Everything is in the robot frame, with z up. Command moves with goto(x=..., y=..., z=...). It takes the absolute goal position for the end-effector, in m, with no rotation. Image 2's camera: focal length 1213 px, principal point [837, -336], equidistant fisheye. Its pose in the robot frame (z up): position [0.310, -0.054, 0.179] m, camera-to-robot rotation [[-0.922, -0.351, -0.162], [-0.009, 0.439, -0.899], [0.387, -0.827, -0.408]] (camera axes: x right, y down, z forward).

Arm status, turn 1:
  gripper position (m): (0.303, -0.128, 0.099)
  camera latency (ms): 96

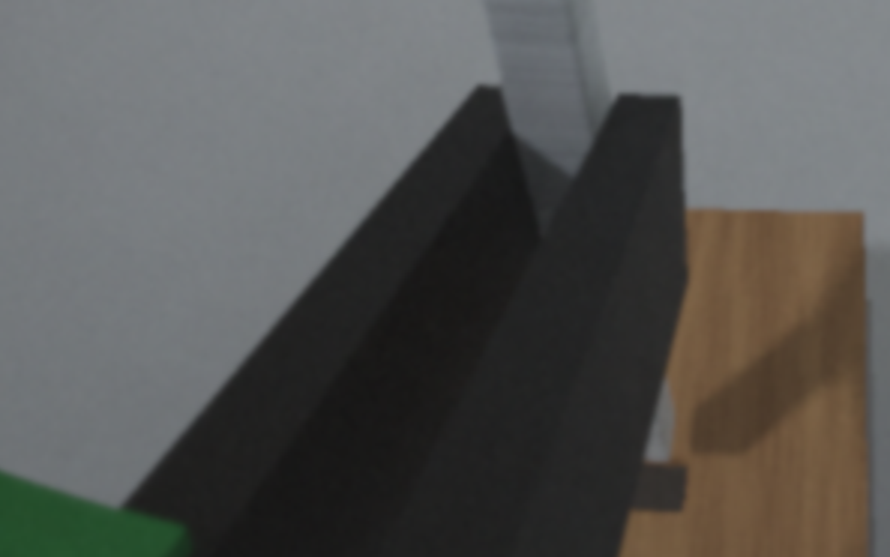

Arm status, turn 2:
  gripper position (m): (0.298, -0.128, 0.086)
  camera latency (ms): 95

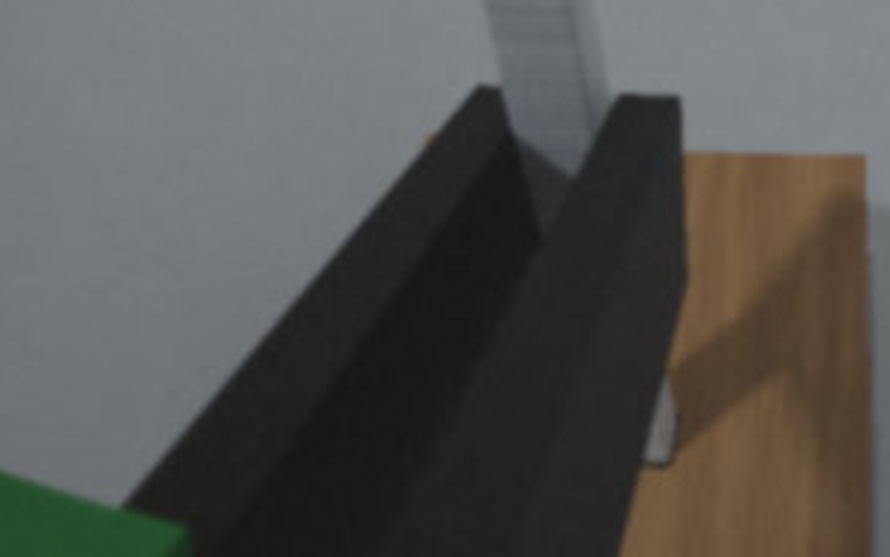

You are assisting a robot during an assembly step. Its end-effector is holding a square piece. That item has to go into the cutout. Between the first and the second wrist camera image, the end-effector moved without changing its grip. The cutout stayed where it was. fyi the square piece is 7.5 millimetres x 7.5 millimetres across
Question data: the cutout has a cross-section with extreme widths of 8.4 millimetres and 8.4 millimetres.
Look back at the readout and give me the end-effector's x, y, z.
(0.298, -0.128, 0.086)
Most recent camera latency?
95 ms
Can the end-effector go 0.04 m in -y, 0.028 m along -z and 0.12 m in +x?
goto(x=0.418, y=-0.168, z=0.058)
